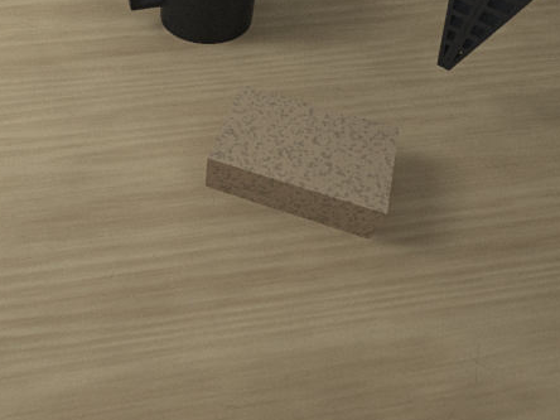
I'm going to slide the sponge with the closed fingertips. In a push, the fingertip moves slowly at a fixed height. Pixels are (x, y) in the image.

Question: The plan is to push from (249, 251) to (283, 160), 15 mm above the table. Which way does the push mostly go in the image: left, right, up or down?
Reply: up

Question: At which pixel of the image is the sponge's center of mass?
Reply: (301, 157)

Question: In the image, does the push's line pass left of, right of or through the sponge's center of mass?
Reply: Left of it

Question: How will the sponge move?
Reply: It slides, and turns clockwise by about 20° (seen from above).
